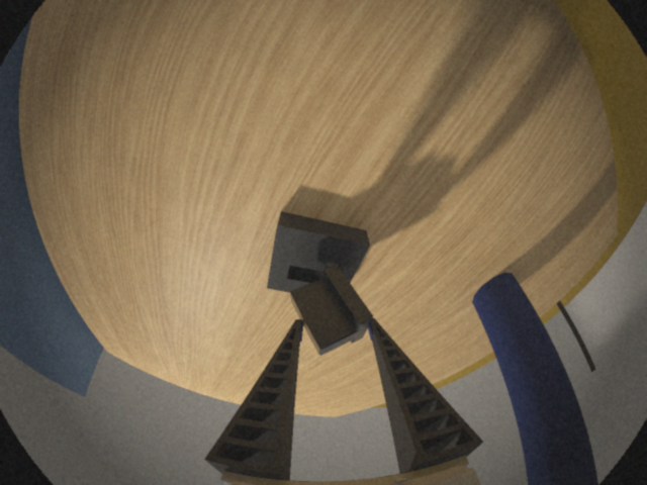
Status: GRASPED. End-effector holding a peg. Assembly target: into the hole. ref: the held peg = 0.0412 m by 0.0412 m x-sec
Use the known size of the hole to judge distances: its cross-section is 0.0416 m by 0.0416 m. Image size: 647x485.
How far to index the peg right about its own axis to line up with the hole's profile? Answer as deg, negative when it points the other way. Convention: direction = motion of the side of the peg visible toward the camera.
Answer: 15
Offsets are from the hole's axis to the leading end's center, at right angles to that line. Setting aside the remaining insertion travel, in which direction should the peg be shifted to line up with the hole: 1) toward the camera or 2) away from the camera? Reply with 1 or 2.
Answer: 2
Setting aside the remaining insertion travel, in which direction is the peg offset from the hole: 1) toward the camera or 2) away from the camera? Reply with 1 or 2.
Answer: 1
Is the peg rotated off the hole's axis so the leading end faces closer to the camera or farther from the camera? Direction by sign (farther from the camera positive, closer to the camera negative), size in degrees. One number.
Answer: -7
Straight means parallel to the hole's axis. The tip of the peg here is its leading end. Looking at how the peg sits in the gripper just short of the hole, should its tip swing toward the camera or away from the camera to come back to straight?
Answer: Its tip should swing 7° away from the camera.
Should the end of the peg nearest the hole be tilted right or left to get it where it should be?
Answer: right
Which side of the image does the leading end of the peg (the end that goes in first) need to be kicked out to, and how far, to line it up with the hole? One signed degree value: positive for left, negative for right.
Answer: -27°
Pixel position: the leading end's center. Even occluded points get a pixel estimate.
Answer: (312, 287)
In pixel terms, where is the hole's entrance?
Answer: (311, 276)
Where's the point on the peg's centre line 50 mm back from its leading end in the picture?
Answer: (343, 337)
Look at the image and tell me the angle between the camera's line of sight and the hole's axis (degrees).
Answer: 47°
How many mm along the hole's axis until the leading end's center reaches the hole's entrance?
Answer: 15 mm
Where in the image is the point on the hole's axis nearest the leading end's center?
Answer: (310, 289)
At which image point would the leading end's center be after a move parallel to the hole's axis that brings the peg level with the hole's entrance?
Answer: (313, 273)
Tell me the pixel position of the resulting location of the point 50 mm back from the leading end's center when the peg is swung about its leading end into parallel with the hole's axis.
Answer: (311, 341)
